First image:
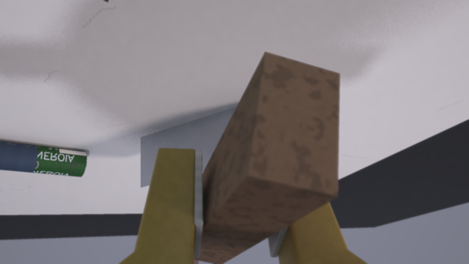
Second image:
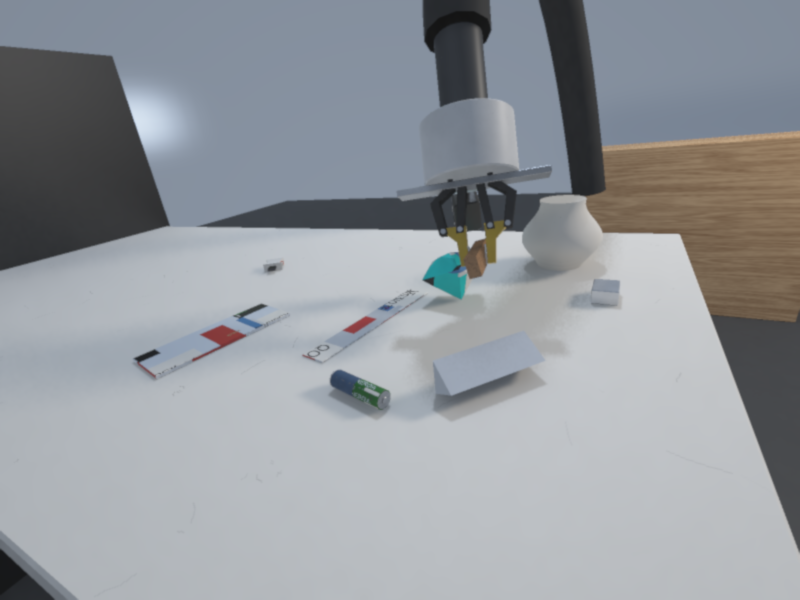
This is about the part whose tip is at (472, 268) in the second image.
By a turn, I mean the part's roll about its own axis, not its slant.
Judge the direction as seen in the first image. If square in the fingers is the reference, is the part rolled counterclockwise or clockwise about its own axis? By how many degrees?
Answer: 10.2° clockwise
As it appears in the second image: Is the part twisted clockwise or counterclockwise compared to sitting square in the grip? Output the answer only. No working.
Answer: counterclockwise
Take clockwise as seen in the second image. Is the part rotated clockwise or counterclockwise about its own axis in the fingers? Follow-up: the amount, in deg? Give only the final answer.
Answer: 10.2° counterclockwise
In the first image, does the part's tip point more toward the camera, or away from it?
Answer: away
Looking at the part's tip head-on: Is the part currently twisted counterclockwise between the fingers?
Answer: yes
